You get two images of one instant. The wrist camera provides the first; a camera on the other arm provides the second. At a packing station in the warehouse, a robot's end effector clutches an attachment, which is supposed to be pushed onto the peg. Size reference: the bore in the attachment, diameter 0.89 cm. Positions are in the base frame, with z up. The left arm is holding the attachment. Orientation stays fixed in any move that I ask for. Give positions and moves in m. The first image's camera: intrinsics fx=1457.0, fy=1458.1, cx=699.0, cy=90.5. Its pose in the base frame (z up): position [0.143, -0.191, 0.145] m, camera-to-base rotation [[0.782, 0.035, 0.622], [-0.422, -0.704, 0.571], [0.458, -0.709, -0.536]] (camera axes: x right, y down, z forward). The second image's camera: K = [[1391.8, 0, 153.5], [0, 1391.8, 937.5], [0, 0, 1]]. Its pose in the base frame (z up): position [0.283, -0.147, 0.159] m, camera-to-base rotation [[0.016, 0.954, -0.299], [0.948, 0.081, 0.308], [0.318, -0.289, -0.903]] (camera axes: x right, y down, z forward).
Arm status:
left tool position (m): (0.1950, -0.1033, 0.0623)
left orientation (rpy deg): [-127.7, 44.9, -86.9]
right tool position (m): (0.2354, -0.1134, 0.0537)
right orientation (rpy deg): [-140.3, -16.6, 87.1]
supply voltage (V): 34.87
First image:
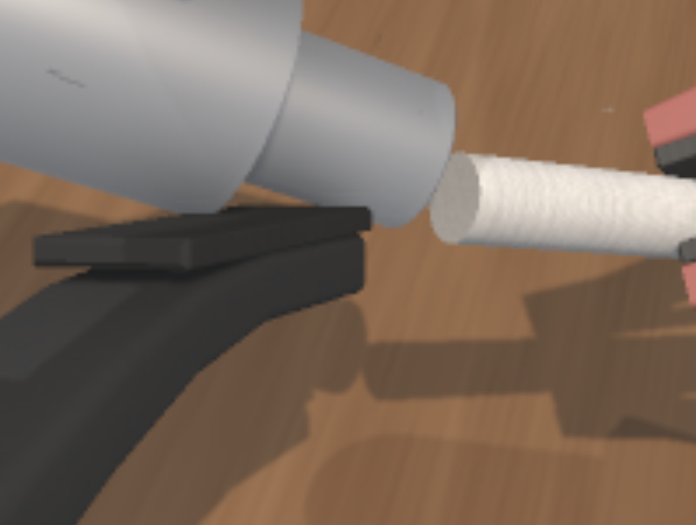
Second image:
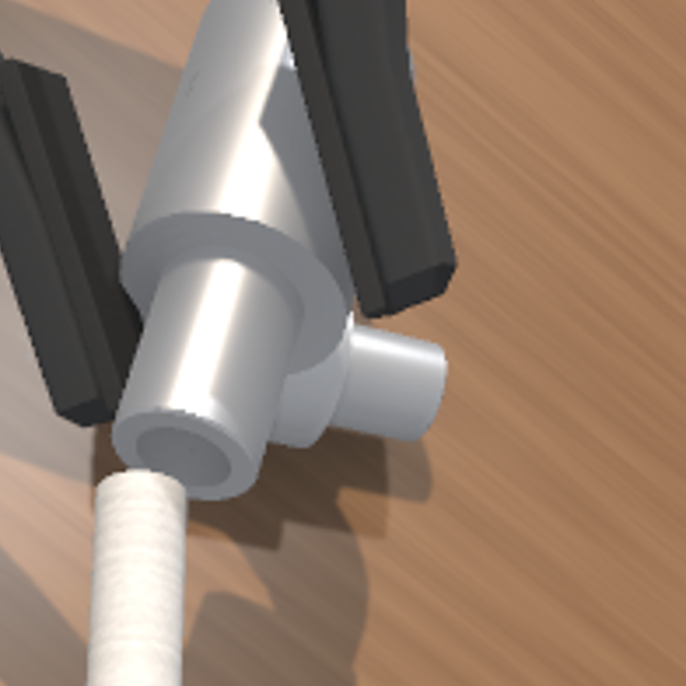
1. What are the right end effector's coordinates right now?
(0.2354, -0.1134, 0.0537)
